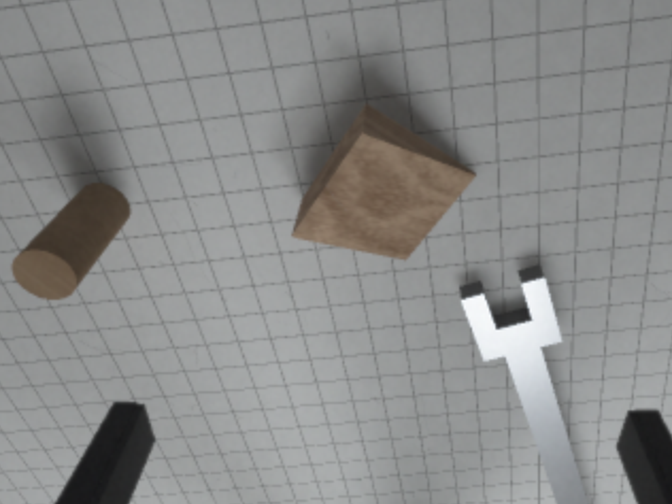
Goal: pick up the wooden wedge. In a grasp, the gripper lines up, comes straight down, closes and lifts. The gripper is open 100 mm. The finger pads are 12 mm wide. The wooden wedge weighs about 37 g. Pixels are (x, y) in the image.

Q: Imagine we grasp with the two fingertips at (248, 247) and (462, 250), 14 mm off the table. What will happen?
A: It slips out of the fingers as they lift.
